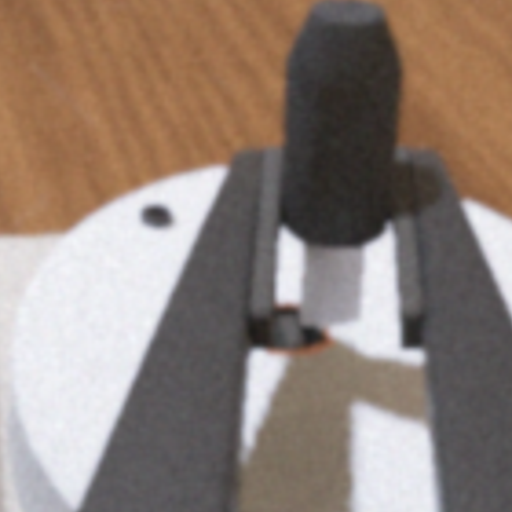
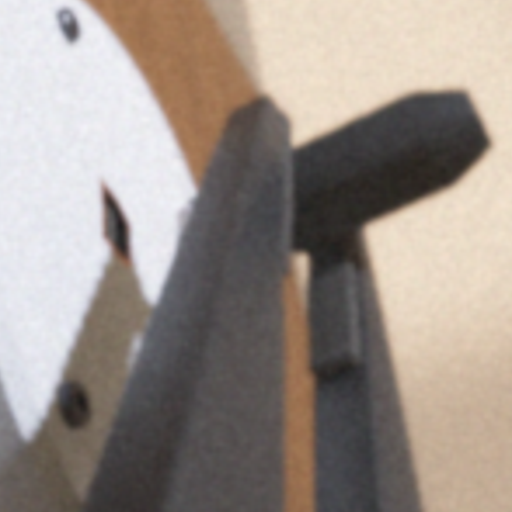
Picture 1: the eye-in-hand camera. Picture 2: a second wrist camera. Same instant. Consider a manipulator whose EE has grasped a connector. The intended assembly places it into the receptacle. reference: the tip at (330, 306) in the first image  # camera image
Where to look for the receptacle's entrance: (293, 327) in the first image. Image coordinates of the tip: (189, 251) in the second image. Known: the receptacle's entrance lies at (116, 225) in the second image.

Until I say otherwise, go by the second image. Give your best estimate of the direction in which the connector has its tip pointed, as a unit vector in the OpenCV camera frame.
[-0.88, 0.42, 0.21]
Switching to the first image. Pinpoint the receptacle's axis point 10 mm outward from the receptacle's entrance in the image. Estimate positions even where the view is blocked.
(307, 266)
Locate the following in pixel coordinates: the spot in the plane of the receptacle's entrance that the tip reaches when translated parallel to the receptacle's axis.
(316, 360)
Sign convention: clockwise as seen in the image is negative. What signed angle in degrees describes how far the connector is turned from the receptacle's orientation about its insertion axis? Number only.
-16.4
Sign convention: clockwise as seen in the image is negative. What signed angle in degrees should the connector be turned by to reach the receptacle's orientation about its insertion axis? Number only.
16.4
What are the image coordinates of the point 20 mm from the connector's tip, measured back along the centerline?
(338, 164)
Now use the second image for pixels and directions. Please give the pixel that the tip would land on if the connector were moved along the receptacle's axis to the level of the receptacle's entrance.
(123, 272)
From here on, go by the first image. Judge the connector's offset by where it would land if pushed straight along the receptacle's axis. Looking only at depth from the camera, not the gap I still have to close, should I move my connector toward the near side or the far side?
Toward the far side.
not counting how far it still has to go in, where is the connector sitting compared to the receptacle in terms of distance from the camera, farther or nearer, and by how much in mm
nearer, 5.1 mm
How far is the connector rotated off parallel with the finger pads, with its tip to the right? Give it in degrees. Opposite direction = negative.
-2.9
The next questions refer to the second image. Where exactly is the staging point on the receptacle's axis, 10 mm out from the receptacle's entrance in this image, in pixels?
(190, 202)
